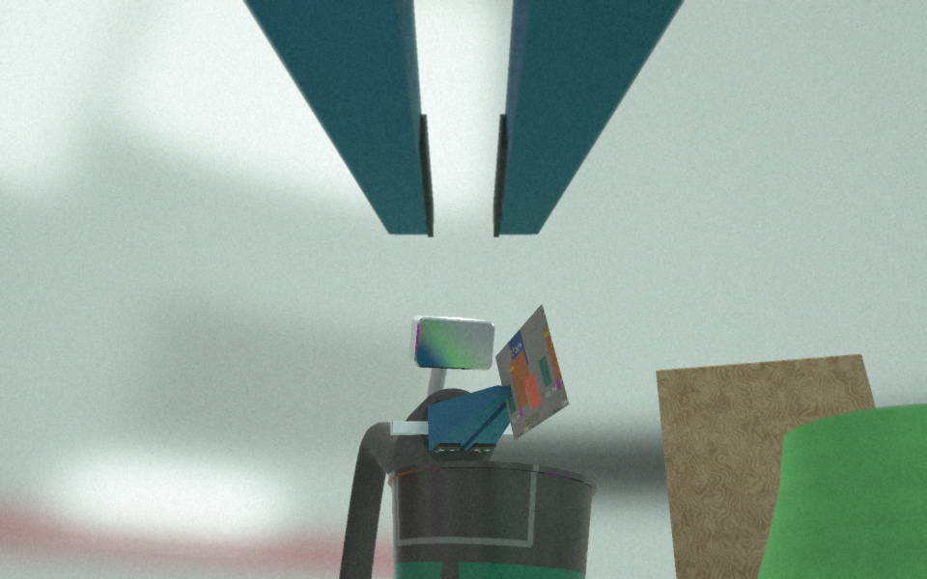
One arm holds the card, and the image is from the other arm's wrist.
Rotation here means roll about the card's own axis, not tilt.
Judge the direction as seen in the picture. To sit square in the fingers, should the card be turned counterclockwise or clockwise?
clockwise

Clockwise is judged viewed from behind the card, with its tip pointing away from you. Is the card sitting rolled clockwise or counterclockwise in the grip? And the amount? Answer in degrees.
clockwise, 8°
